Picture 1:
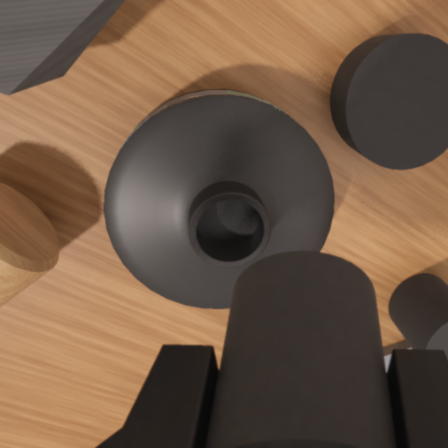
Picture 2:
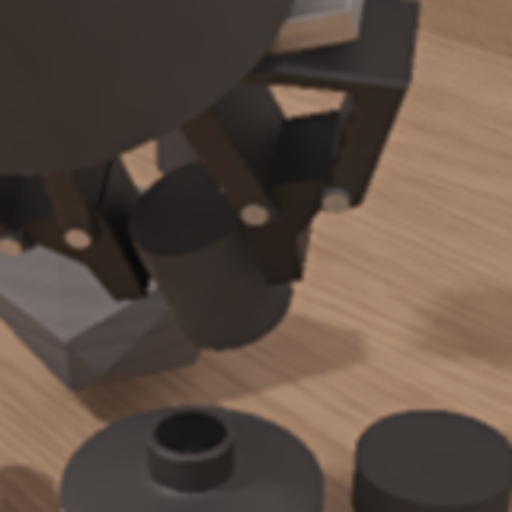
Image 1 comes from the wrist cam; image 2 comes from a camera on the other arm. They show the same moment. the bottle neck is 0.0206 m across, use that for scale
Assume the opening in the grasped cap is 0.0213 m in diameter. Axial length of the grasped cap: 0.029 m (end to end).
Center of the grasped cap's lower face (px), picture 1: (304, 298)
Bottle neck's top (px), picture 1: (230, 231)
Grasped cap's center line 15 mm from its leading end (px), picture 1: (302, 376)
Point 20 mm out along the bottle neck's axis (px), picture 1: (238, 269)
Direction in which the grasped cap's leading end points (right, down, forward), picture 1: [0.01, -0.64, 0.77]
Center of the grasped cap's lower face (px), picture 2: (235, 304)
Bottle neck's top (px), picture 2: (190, 432)
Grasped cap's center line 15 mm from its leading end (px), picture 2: (213, 257)
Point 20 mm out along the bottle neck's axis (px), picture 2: (188, 360)
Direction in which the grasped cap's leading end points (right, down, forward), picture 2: [0.37, 0.54, 0.75]
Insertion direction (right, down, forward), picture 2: [0.05, 0.78, 0.62]
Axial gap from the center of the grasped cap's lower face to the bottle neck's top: 35.1 mm
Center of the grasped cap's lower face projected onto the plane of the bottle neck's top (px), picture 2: (234, 436)
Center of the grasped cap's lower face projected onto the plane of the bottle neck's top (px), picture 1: (271, 225)
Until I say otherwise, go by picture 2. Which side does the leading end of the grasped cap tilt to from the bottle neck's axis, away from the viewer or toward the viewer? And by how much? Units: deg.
16° away
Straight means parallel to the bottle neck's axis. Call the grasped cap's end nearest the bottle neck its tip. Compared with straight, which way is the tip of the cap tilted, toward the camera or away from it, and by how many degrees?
Away from the camera, 16°
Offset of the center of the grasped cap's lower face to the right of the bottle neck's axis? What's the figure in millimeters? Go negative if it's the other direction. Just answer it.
10.2
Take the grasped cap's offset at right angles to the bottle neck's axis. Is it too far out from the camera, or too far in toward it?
Too far in toward the camera, 1.9 mm.
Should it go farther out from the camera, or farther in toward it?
Farther out from the camera, 1.9 mm.
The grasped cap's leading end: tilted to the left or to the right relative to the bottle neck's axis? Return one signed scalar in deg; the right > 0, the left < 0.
18
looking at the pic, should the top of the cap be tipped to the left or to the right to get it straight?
right
